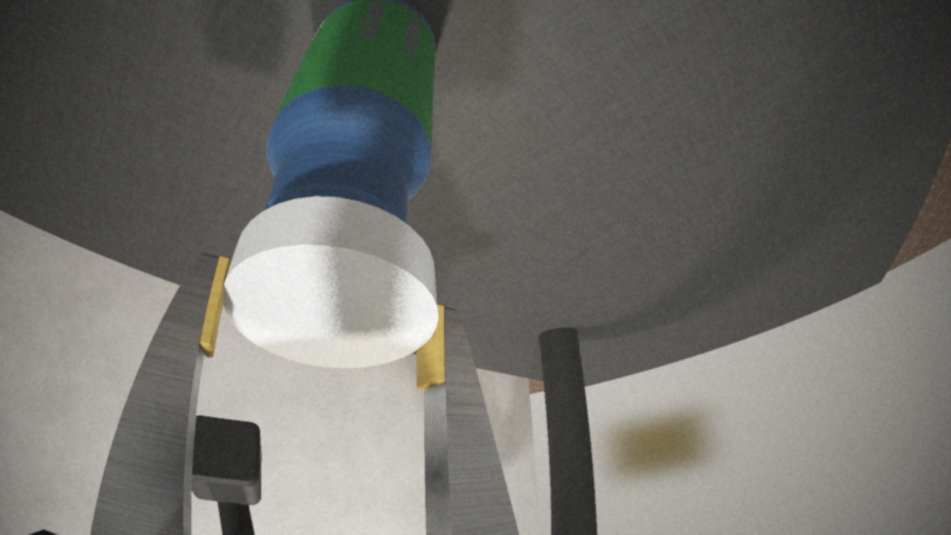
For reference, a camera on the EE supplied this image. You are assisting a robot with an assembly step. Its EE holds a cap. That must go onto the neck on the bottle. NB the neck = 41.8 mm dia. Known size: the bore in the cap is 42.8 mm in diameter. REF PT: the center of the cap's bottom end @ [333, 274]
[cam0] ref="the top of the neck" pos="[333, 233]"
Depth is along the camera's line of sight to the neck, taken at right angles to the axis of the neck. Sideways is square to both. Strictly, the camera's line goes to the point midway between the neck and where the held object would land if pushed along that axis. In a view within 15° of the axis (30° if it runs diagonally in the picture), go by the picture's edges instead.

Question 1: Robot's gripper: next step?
Swing the cap's back end 11° away from the viewer, pivoting on its leading end. Shift the cap 1.7 mm to the left and 13.6 mm away from the viewer. Then guide it straight on.

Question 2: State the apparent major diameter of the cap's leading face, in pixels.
198 px

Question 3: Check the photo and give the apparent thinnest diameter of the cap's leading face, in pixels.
129 px

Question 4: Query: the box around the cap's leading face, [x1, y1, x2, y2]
[236, 195, 434, 326]

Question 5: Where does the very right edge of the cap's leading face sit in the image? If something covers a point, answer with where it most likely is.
[430, 287]

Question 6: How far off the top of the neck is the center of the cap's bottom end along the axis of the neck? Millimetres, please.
19.5 mm

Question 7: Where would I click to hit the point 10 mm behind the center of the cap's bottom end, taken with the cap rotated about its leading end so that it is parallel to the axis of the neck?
[329, 314]

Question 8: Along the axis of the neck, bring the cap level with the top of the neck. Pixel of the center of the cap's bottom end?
[344, 206]

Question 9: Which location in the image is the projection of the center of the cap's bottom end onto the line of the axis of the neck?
[324, 296]
